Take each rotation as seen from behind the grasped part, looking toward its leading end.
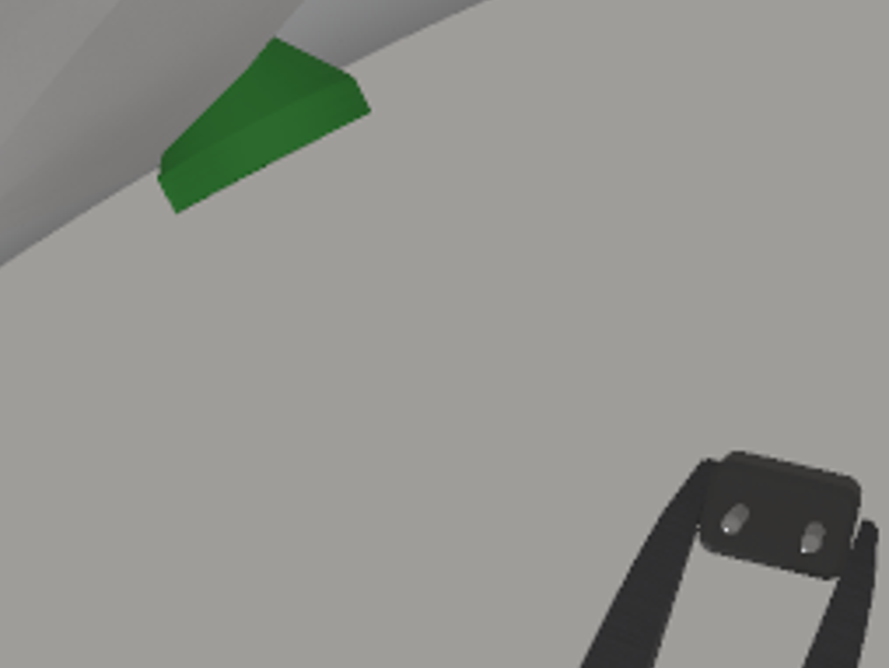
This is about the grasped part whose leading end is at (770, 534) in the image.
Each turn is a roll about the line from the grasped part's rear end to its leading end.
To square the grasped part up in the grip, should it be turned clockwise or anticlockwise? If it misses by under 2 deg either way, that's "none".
anticlockwise
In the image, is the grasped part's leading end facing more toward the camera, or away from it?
toward
